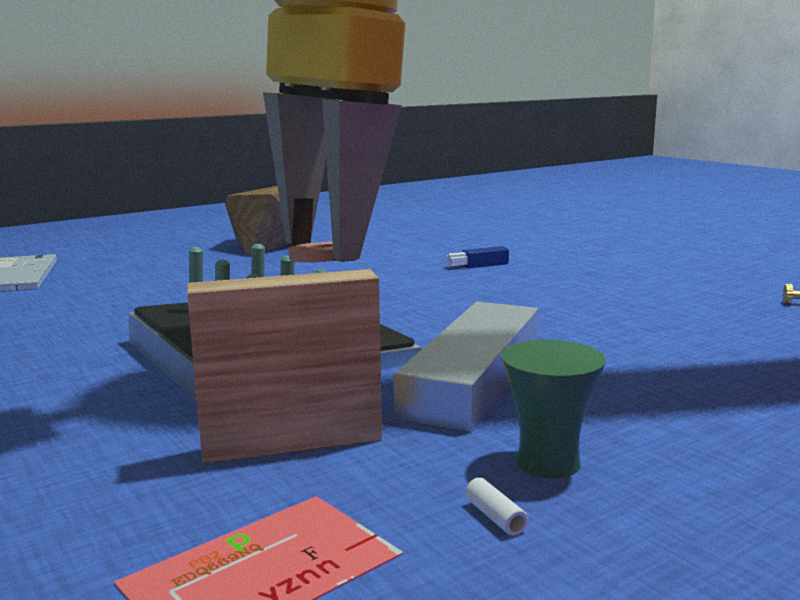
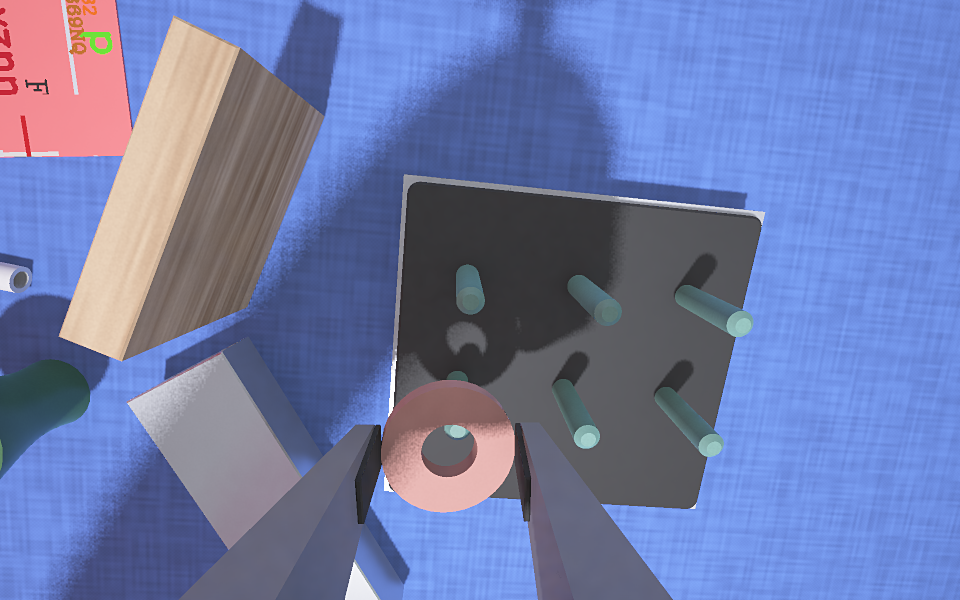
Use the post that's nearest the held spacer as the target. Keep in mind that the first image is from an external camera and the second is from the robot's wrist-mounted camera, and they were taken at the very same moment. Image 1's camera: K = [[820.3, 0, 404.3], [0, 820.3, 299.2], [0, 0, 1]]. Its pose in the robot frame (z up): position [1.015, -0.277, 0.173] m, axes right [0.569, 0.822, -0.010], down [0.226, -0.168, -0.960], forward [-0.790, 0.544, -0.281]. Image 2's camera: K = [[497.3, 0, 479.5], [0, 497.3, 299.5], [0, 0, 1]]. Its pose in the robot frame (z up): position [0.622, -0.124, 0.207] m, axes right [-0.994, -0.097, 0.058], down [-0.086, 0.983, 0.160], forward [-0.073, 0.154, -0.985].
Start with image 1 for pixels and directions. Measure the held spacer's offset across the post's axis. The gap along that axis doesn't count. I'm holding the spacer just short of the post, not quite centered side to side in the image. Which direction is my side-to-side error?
Rightward.

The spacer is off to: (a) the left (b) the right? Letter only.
b

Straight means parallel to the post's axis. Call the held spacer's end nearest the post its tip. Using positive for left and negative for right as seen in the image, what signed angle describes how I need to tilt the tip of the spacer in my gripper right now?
6°

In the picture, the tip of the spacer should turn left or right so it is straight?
left

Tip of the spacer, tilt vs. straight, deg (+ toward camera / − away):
3°

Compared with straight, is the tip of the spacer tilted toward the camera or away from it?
The tip is tilted 3° toward the camera.

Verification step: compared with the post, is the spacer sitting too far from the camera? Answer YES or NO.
NO

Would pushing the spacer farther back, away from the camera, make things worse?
No
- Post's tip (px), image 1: (321, 270)
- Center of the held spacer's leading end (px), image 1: (323, 257)
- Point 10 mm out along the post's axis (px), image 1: (322, 252)
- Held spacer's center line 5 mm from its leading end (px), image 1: (322, 248)
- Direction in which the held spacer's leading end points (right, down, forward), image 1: [0.06, 0.98, 0.19]
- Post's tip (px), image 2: (457, 431)
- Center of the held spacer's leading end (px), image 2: (447, 441)
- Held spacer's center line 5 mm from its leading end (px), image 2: (449, 449)
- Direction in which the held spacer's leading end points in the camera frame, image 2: [-0.16, -0.18, 0.97]
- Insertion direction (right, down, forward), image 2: [-0.05, -0.24, 0.97]
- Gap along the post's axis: 8.2 mm
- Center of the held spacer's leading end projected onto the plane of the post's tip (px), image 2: (447, 427)
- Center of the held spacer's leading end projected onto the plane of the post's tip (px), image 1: (322, 271)

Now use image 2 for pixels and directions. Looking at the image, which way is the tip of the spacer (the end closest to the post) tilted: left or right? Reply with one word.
left

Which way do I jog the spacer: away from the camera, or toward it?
away

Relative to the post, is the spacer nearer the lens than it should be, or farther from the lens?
Nearer
